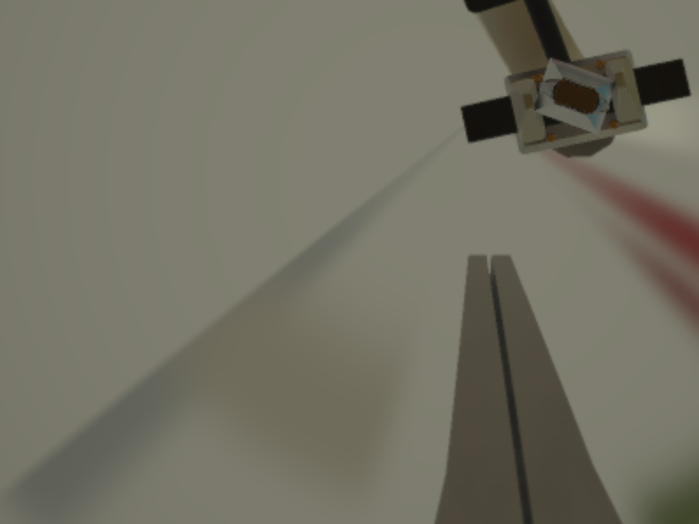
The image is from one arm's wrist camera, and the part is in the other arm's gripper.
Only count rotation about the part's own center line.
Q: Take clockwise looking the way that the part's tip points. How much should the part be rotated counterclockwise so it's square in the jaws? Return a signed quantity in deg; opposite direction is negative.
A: -31
